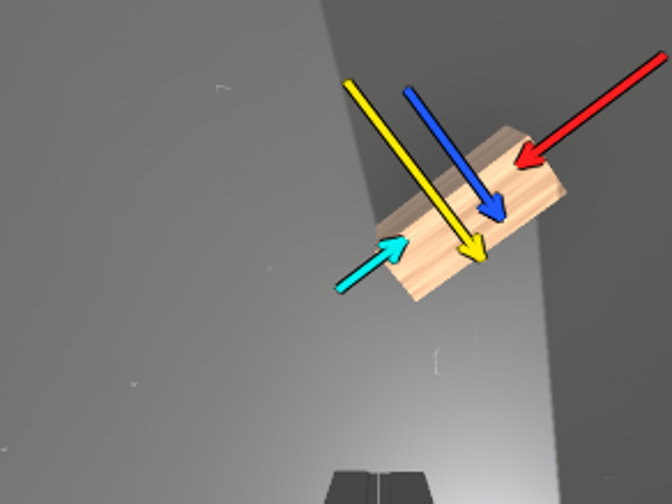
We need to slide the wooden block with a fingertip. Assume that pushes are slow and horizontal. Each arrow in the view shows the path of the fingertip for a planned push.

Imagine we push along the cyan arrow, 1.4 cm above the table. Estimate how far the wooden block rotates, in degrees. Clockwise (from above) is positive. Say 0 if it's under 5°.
0
